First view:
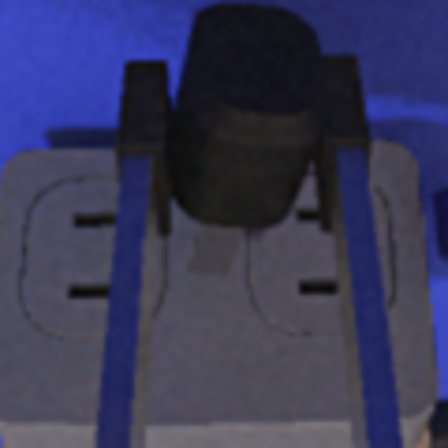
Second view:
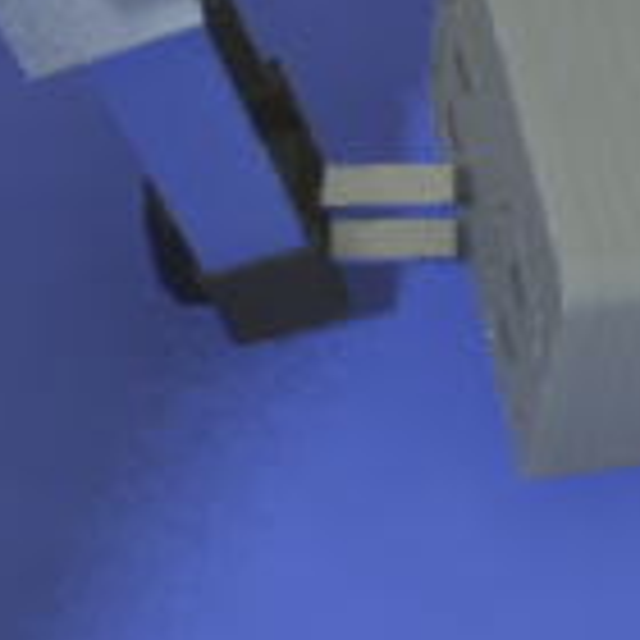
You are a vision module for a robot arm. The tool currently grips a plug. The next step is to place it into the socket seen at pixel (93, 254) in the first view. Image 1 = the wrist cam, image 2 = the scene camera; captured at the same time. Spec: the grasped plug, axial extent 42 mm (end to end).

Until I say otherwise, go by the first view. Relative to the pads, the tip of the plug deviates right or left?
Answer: left
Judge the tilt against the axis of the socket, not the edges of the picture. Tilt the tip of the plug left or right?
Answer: Right
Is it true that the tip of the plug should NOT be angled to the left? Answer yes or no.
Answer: yes
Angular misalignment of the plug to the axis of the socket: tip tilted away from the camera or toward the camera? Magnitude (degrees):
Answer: toward, 5°
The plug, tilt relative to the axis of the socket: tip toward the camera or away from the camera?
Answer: toward
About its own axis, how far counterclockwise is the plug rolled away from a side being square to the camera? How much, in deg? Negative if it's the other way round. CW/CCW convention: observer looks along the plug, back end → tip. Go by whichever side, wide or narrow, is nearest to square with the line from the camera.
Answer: 15
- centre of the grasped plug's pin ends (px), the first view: (206, 236)
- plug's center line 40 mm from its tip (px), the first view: (259, 66)
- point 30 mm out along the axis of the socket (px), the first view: (66, 161)
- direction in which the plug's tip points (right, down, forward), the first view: [-0.13, 0.68, 0.72]
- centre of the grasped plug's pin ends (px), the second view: (456, 213)
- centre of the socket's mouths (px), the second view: (511, 314)
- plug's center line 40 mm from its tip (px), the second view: (168, 220)
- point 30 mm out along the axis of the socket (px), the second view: (292, 343)
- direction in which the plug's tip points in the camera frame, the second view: [0.99, -0.01, -0.10]
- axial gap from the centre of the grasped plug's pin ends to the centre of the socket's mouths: 4 mm
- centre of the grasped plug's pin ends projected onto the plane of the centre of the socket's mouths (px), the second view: (483, 210)
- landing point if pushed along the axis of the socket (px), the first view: (207, 247)
